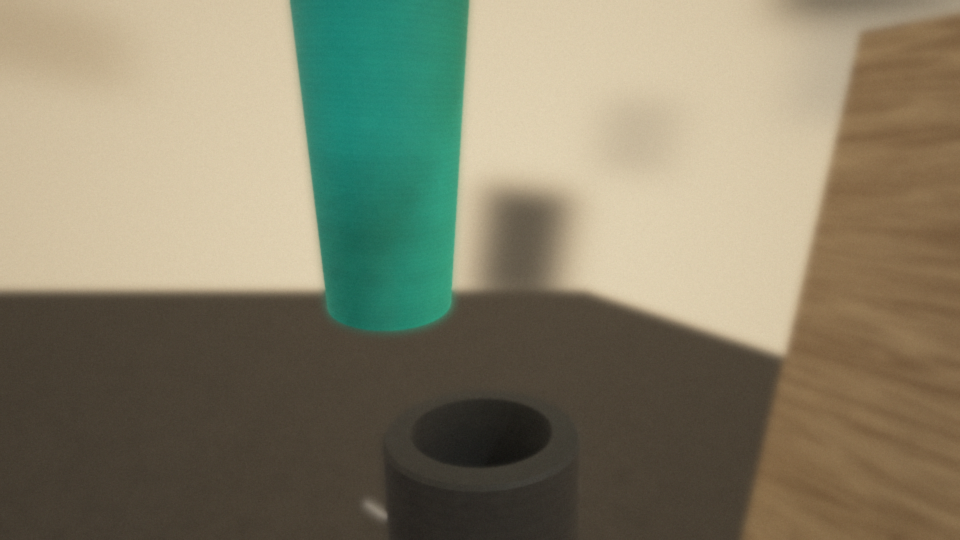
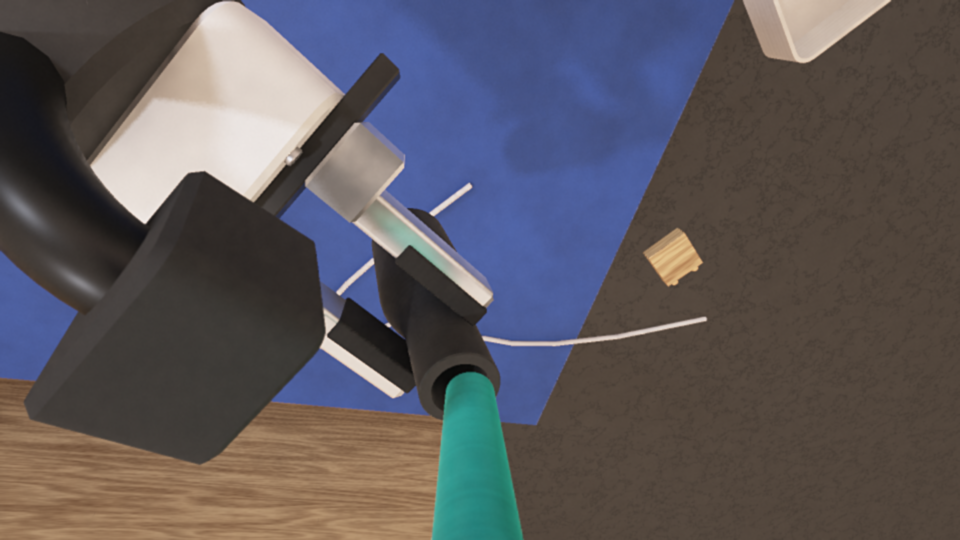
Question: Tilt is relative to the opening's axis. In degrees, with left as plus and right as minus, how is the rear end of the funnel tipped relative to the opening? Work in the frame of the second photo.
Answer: +10°

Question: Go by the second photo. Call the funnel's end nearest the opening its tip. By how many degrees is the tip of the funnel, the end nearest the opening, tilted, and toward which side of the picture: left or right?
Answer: 10° to the right

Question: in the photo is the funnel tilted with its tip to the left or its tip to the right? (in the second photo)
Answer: right

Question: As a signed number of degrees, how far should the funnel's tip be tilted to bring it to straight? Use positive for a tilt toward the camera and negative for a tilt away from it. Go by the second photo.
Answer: +10°

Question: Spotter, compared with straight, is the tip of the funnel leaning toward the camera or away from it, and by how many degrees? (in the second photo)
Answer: Away from the camera, 10°

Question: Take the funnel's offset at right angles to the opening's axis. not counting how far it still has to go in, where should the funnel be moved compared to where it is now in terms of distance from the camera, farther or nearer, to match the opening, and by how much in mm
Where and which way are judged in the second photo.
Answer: farther, 12 mm

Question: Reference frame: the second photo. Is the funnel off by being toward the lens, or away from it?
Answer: Toward the lens, 12 mm.
